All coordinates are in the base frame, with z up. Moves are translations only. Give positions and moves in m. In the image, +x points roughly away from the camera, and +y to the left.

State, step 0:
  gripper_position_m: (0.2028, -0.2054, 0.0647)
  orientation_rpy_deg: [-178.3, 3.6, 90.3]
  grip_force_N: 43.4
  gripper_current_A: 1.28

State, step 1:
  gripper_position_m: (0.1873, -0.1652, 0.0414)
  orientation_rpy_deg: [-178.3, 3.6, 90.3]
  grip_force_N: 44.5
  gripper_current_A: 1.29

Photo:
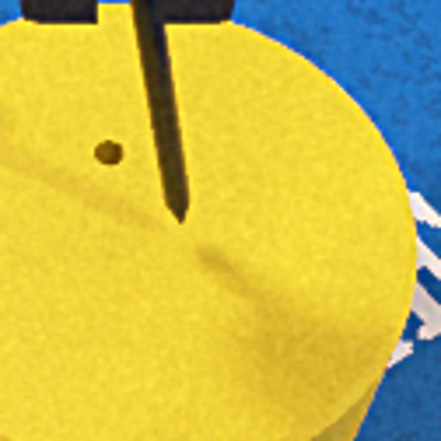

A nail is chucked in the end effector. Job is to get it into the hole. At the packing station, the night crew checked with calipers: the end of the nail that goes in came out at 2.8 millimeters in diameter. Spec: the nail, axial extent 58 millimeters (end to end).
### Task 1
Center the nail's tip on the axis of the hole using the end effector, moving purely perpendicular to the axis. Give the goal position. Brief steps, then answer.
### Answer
Now at (0.1873, -0.1652, 0.0414)
Move by (0.0106, 0.0074, 0.0000)
x: 0.1873 + 0.0106 = 0.1979
y: -0.1652 + 0.0074 = -0.1578
z: 0.0414 + 0.0000 = 0.0414
So: (0.1979, -0.1578, 0.0414)
